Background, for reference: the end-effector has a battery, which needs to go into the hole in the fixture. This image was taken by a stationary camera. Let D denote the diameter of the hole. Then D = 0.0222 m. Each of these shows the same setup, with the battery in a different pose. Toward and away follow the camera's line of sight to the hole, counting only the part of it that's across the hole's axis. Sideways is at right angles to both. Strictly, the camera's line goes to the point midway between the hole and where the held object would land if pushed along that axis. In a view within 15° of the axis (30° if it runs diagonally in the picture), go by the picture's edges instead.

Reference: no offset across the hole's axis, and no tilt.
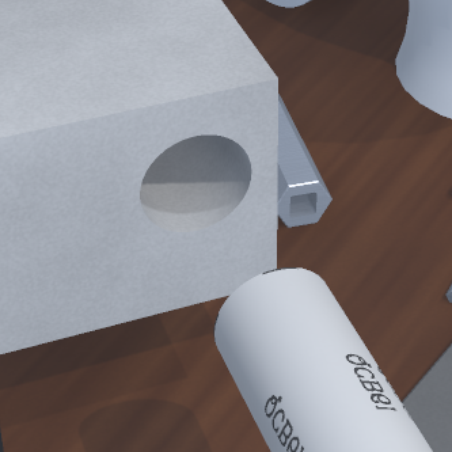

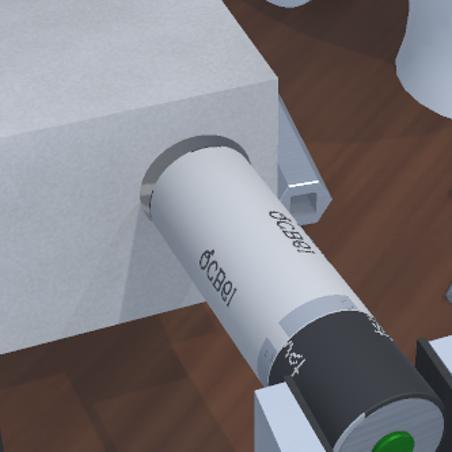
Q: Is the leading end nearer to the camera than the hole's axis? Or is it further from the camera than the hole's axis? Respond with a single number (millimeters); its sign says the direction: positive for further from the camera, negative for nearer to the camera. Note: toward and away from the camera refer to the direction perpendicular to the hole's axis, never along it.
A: +0.2
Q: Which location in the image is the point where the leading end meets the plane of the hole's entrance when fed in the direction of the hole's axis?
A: (196, 185)

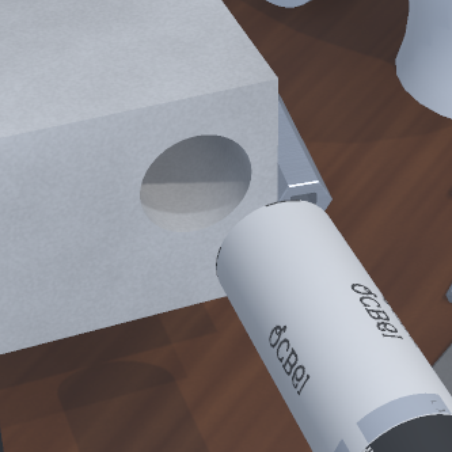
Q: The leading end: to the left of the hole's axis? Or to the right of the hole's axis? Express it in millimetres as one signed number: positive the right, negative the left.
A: +5.9
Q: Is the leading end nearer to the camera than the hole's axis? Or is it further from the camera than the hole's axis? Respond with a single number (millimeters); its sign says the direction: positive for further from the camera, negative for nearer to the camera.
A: -9.5
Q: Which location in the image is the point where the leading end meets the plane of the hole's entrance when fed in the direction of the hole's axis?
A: (204, 134)

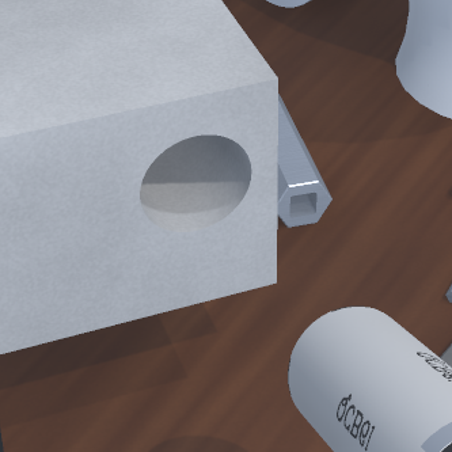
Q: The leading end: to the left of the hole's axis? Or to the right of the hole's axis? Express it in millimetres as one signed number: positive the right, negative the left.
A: +6.5
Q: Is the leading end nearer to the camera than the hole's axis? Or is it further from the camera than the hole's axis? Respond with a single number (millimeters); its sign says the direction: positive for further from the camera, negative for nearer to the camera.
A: +3.3
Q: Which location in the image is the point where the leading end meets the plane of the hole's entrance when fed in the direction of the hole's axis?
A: (232, 178)

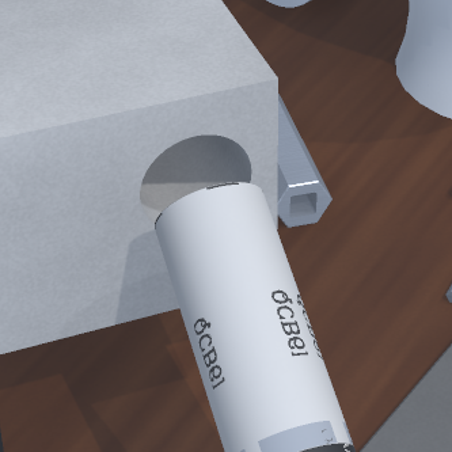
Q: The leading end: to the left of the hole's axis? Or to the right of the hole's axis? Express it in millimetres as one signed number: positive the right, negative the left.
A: -0.3
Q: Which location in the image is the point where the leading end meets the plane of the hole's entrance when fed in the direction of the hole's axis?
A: (194, 185)

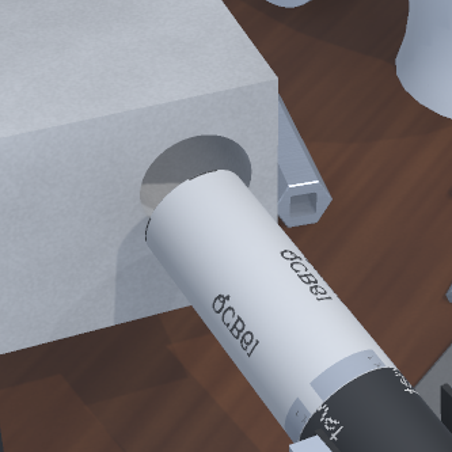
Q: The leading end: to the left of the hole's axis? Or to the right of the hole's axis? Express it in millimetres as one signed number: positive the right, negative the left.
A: -3.0
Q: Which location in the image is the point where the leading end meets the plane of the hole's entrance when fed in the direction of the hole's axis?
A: (182, 191)

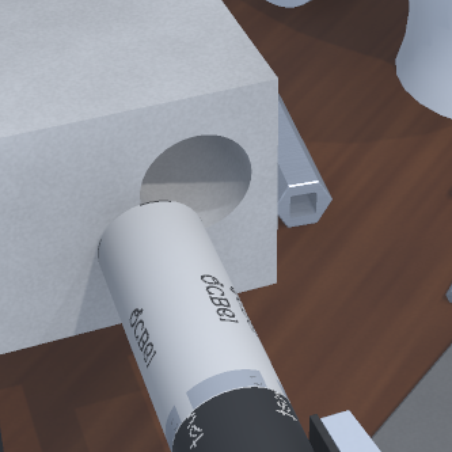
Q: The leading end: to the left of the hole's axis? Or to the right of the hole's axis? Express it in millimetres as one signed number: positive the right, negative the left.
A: -12.8
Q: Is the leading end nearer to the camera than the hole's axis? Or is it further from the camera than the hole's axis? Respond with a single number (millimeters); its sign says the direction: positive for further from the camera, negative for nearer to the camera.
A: +7.1
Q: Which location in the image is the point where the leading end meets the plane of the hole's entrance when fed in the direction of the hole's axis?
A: (150, 241)
